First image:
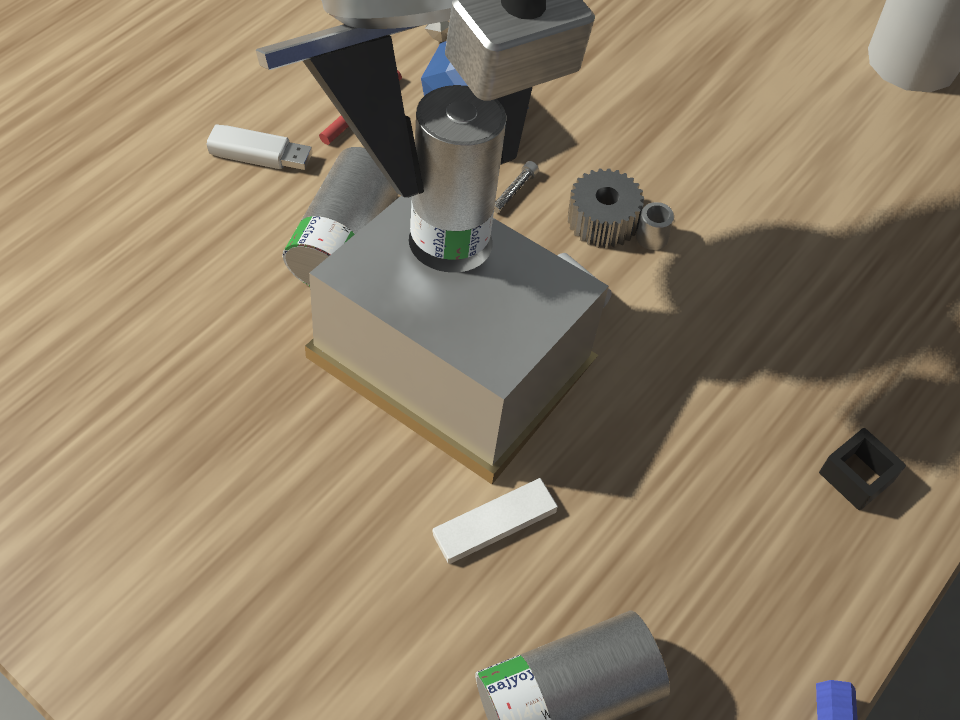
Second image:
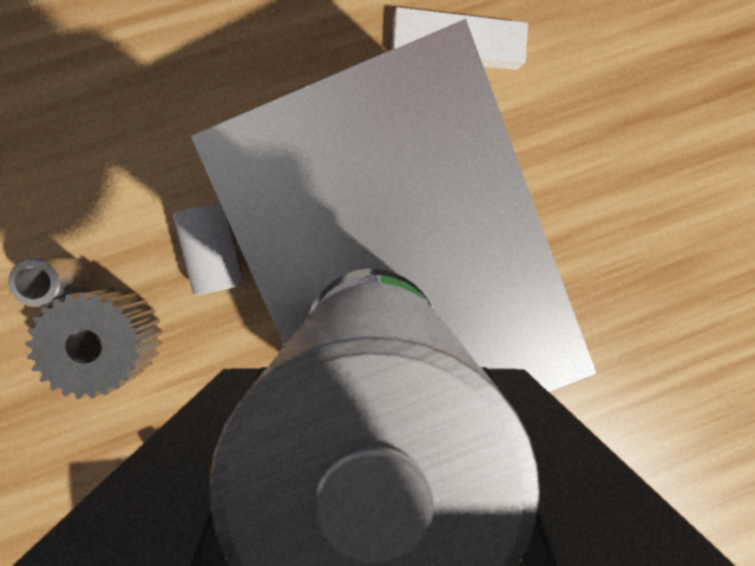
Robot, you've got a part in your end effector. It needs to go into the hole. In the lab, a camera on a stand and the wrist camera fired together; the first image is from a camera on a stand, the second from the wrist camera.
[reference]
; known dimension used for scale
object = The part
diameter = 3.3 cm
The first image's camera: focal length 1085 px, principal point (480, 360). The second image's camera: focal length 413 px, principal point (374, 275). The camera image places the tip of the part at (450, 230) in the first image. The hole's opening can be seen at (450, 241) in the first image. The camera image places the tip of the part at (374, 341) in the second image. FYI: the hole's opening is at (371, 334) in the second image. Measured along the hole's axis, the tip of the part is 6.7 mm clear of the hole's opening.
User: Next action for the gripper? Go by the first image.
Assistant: It's lined up and straight, so slide it straight in.
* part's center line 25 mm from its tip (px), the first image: (454, 185)
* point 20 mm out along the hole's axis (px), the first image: (453, 206)
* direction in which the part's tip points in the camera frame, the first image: [-0.09, 0.60, 0.80]
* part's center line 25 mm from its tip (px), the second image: (374, 376)
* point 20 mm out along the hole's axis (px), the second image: (371, 357)
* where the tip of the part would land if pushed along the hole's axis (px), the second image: (374, 334)
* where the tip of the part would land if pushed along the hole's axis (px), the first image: (449, 241)
